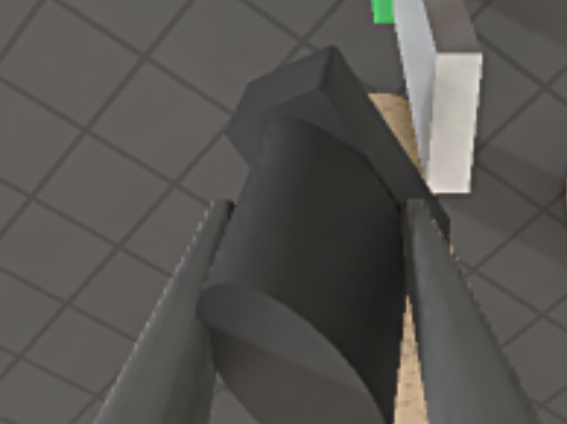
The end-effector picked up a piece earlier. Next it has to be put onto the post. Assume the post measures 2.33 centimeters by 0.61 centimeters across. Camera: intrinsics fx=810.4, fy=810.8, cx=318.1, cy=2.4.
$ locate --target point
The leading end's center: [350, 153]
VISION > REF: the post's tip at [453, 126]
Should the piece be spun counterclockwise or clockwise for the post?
Clockwise

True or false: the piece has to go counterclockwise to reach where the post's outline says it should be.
False.

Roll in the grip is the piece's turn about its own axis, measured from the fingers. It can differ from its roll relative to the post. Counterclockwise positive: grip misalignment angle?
+32°

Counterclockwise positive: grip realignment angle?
-32°

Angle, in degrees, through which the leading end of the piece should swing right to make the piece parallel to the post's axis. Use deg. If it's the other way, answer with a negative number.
-10

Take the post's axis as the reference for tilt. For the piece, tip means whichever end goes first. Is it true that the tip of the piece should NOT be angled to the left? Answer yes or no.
no

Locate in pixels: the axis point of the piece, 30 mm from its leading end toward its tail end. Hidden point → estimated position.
[308, 333]

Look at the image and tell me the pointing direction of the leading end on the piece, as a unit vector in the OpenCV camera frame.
[0.18, -0.44, 0.88]

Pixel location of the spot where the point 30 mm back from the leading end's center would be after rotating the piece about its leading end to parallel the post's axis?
[361, 333]

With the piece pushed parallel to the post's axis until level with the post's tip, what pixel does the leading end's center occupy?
[349, 130]

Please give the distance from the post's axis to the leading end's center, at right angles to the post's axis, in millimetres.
14.5 mm
